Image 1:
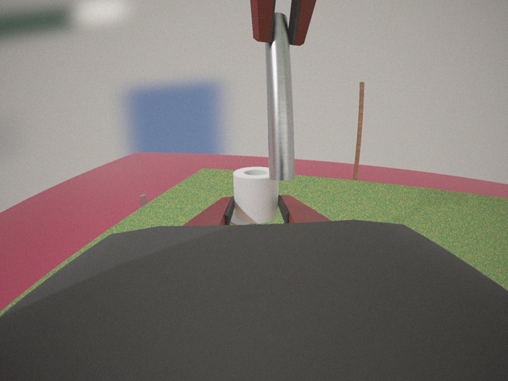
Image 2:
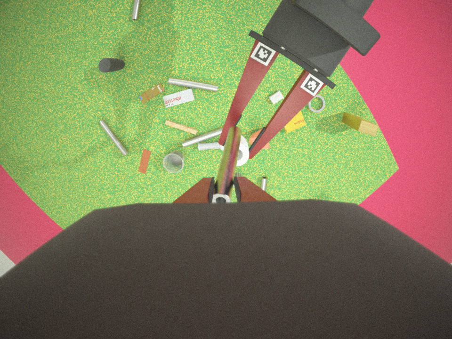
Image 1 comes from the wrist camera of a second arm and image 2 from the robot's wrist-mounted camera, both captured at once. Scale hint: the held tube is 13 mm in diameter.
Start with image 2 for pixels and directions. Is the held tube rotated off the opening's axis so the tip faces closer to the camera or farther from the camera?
Closer
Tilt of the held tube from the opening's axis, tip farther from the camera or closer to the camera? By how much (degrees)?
Closer, 11°
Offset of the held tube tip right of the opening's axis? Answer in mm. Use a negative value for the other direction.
-1.3
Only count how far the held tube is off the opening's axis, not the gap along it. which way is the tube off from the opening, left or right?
left
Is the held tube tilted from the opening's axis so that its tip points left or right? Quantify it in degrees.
Right, 5°
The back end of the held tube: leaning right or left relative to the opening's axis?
Left
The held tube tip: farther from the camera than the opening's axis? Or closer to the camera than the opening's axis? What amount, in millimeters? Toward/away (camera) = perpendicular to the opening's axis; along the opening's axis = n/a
Closer, 25.0 mm
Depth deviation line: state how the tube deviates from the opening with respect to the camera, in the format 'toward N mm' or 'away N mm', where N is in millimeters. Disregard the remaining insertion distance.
toward 25.0 mm
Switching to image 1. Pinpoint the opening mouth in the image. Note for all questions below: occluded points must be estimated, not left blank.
(255, 172)
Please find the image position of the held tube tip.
(281, 179)
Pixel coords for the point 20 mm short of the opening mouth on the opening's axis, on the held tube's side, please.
(255, 138)
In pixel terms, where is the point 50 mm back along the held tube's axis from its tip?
(279, 82)
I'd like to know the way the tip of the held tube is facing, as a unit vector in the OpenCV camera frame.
[0.02, 0.99, 0.12]
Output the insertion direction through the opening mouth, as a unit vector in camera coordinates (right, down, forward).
[0.01, 0.94, 0.33]
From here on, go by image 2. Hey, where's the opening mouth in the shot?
(236, 154)
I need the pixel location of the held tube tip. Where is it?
(235, 132)
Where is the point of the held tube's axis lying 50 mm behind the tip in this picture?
(228, 163)
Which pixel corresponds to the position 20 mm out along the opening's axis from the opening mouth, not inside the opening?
(236, 163)
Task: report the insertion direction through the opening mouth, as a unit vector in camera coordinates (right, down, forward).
[0.04, -0.48, 0.88]
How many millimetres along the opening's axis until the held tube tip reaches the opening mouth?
1.5 mm
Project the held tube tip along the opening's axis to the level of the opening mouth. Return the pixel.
(235, 131)
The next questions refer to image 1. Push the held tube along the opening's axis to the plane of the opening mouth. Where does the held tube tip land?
(281, 182)
